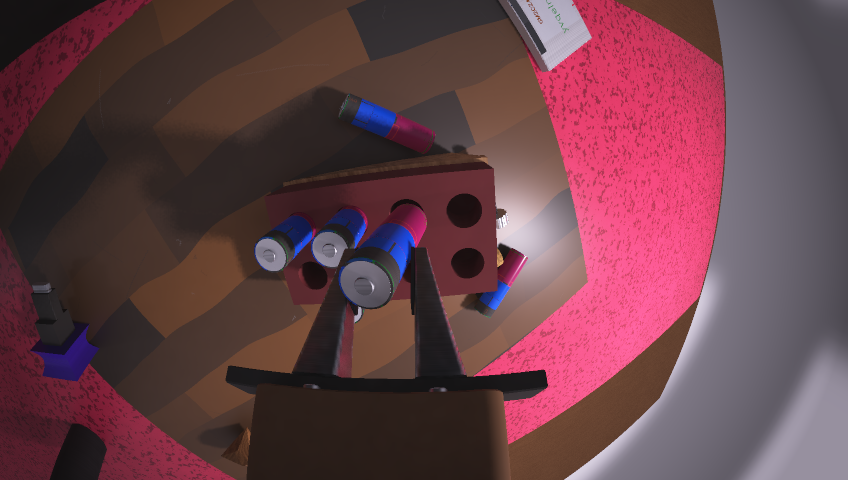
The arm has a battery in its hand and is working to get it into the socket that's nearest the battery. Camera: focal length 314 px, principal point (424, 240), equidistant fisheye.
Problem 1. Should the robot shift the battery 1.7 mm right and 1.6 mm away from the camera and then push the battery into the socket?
Not yet. That move goes the wrong way. Tilt the battery's back end 8° right and 2° toward the camera, pivoting on its tip. Move the battery 1.7 mm left and 1.6 mm away from the camera. Then push it straight in.
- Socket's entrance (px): (406, 216)
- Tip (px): (408, 221)
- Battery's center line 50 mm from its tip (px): (378, 264)
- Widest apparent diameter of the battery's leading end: 37 px
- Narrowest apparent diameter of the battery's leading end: 34 px
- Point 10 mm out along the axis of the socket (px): (405, 222)
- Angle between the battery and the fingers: 32°
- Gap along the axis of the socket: 12.3 mm
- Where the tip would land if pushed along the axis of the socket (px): (410, 214)
